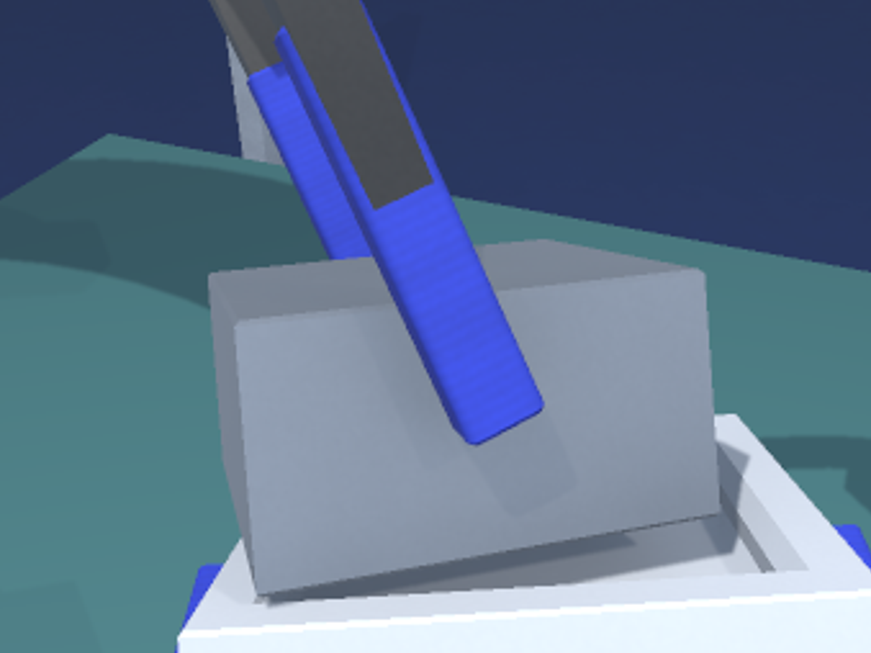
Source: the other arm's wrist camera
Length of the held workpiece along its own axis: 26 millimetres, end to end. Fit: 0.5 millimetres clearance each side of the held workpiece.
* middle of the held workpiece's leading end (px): [441, 488]
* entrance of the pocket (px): [522, 497]
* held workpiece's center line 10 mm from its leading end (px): [434, 404]
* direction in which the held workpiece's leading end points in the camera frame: [0.07, 1.00, 0.03]
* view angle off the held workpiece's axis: 73 degrees
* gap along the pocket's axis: 1.5 mm
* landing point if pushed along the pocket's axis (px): [442, 501]
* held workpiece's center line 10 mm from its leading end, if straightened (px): [434, 404]

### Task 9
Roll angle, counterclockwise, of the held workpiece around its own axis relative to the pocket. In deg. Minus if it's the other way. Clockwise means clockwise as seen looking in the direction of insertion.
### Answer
+17

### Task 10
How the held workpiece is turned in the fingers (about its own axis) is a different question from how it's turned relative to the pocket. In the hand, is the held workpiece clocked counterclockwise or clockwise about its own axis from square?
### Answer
counterclockwise

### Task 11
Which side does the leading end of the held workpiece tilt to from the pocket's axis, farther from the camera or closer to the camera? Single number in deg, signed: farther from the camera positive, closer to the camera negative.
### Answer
0

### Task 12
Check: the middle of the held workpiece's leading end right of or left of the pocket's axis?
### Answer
left
